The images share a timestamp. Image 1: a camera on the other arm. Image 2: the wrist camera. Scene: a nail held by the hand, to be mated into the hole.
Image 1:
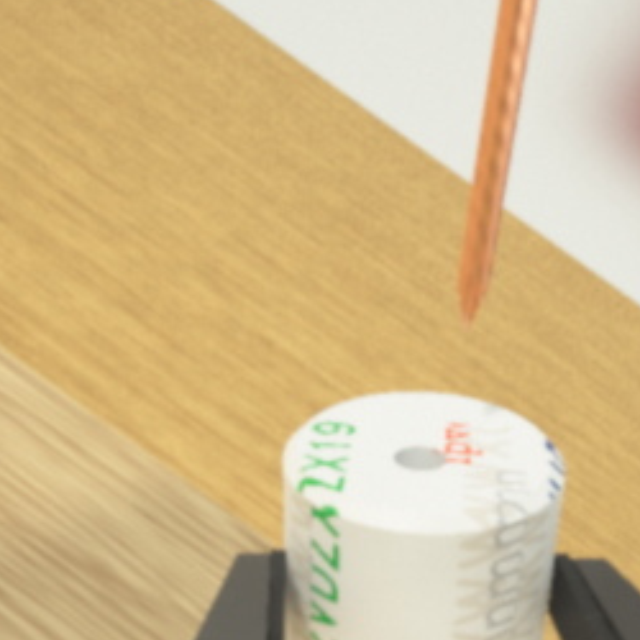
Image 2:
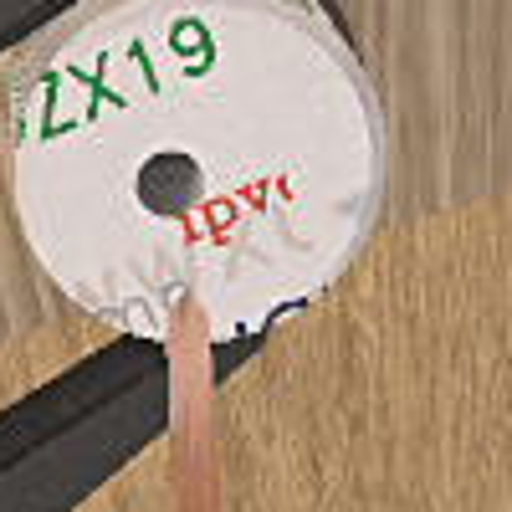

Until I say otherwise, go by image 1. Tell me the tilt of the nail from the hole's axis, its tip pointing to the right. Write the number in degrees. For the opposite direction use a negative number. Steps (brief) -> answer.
Tip at [466, 327]
20 mm back along its center line: [498, 123]
If it were straight, that would be at [482, 116]
The difference has a component of 16.3 px to the right
At about 11.54 px/mm, that's 16.3 / 11.54 = 1.4 mm
Its rear end leans asin(1.4 / 20) = 4° that way, so its tip points to the left
So: -4

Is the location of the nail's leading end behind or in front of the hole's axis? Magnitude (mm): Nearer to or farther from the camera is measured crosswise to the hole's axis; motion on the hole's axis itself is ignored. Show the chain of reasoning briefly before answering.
Image 1: tip at [466, 327], hole at [420, 458]
Image 2: tip at [186, 293], hole at [170, 184]
Let g be the gap along the axis, d the offset away from image 1's camera, and s the offset to the right in image 1
s ≈ 3.7 mm
In image 1 it looks 13.0 mm out along the axis: 0.88 g + 0.48 d - 0.01 s = 13.0
In image 2 it looks -1.2 mm across the axis (right is positive): 1.0 d + 0.09 s = -1.2
Solving: g = 15.7 mm, d = -1.5 mm
So: In front, 1.5 mm

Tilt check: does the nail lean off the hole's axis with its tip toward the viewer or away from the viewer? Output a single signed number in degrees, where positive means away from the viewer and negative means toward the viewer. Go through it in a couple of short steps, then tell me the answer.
If it were straight, the nail would be seen about 68° from end-on
It's seen about 63° from end-on
Its rear end leans 68 - 63 = 5° toward the viewer, so its tip points away from the viewer
So: 5
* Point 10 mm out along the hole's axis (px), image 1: [425, 372]
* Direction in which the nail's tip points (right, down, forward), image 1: [-0.04, 0.80, 0.59]
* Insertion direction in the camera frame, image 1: [0.01, 0.86, 0.50]
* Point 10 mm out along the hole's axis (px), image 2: [181, 220]
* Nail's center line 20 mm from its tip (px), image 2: [192, 417]
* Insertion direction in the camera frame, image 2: [0.03, -0.39, 0.92]
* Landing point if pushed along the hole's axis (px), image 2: [169, 231]
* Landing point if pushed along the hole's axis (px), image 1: [455, 467]
